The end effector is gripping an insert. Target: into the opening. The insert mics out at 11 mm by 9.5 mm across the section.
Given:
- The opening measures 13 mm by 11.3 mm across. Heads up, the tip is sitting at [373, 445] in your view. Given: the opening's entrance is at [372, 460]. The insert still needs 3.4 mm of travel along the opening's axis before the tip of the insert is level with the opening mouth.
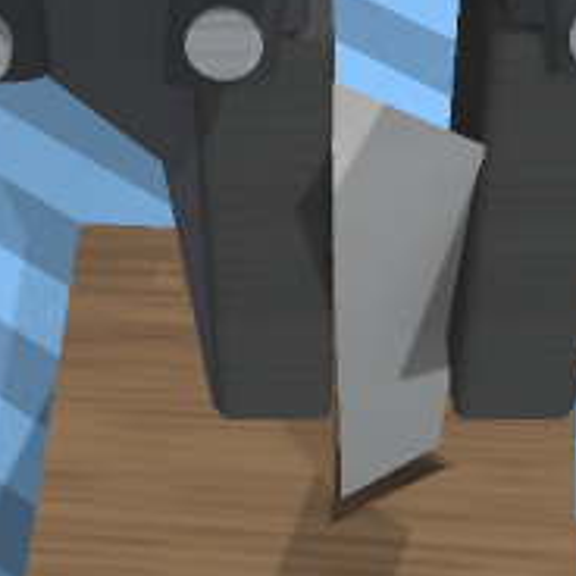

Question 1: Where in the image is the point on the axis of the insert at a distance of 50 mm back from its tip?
[382, 172]

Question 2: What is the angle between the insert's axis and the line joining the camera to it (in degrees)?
21°

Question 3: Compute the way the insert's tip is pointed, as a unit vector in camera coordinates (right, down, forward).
[0.11, 0.41, 0.90]

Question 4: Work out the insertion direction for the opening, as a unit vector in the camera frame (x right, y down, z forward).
[0.08, 0.43, 0.90]

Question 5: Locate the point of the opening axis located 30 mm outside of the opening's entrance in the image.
[386, 325]

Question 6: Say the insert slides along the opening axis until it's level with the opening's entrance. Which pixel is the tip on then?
[372, 458]

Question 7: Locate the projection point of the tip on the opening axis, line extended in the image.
[373, 447]

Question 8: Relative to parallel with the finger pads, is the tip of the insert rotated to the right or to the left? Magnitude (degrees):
Right, 1°

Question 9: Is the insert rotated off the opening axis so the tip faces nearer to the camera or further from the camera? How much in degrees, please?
Further, 1°

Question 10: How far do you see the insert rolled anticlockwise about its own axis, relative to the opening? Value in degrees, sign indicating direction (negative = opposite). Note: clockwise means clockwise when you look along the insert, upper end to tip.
3

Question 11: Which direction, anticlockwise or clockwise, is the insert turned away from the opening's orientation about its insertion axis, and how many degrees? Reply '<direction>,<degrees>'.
anticlockwise,3

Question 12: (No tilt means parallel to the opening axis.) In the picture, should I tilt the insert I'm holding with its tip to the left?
Yes

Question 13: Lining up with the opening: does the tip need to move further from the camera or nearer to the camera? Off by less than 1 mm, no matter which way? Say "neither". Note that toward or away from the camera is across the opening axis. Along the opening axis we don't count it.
neither
